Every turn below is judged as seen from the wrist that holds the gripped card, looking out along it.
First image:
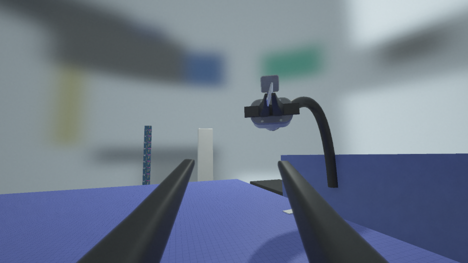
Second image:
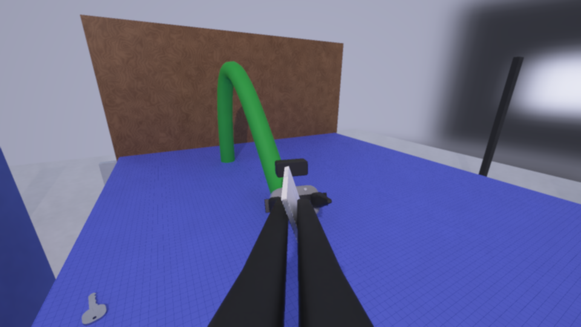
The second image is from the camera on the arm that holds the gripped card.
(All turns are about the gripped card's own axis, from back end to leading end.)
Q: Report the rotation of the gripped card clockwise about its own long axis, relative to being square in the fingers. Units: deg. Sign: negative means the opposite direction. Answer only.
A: -18
